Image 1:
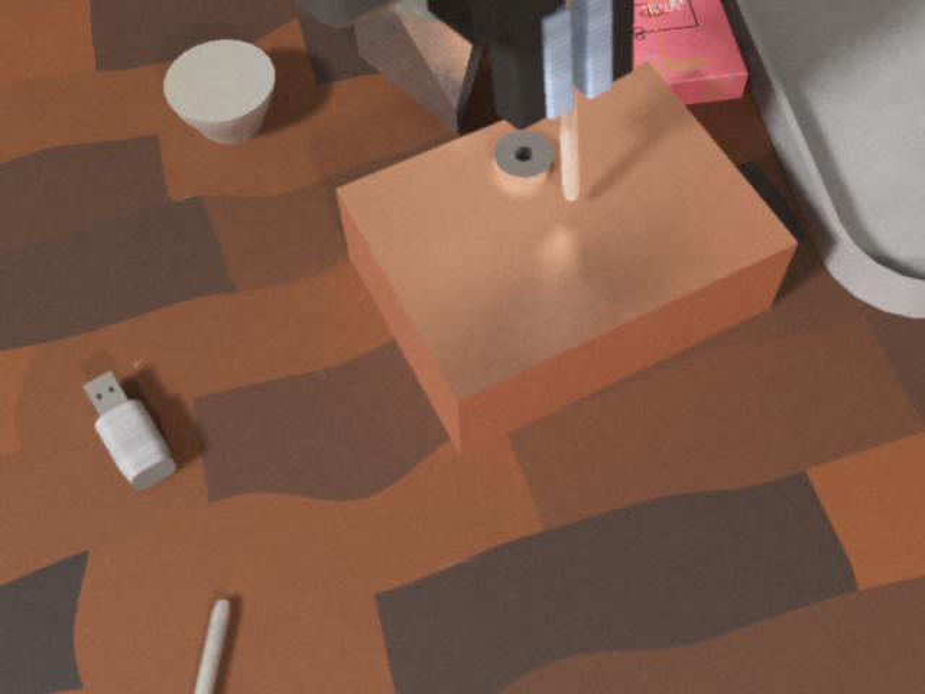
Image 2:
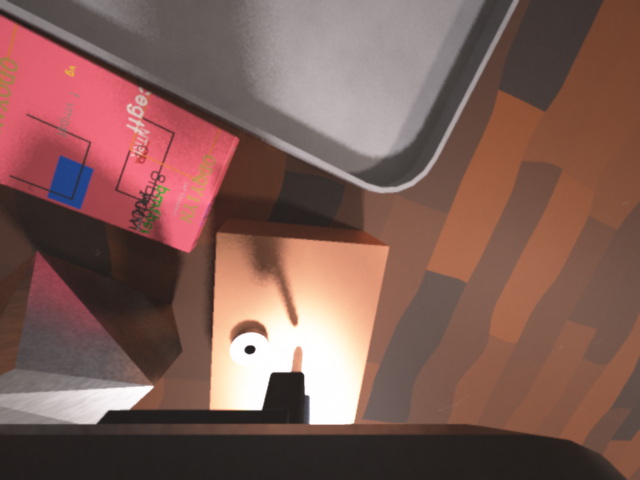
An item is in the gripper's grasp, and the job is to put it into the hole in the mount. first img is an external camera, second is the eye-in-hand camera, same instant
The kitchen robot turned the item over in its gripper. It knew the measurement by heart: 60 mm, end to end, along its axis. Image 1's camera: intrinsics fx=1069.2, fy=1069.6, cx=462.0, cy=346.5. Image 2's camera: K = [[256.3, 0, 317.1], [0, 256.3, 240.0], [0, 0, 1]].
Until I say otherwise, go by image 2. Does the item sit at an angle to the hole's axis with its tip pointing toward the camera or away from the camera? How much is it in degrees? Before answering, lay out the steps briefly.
If it were straight, the item would be seen about 38° from end-on
It's seen about 37° from end-on
Its tail end leans 38 - 37 = 1° toward the camera, so its tip points away from the camera
Answer: Away, 1°
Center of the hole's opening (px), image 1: x=523, y=153
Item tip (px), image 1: x=571, y=196
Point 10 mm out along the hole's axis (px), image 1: x=524, y=128
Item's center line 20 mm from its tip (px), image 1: x=568, y=135
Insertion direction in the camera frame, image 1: [0.02, 0.50, 0.87]
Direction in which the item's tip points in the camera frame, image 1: [0.11, 0.63, 0.77]
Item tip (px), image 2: x=298, y=348
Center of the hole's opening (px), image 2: x=250, y=349
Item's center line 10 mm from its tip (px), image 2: x=297, y=364
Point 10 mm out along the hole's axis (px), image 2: x=248, y=366
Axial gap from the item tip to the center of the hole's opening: 3.0 mm
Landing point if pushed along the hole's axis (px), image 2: x=298, y=343
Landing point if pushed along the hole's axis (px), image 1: x=570, y=204
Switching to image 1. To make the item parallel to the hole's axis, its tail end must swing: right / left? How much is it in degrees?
Right, 6°
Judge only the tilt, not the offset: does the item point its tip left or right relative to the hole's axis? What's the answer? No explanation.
Right
